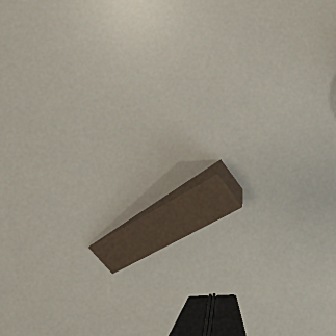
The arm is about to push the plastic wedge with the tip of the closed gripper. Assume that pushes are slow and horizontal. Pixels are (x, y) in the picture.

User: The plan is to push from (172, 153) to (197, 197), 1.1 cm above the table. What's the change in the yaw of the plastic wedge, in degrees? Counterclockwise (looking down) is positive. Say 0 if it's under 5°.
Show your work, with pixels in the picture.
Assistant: In the picture, it goes mostly down.
The center of mass is at (180, 212).
The push's line passes right of the center of mass.
Pushing down, right of the center of mass, turns it clockwise.
Answer: -14
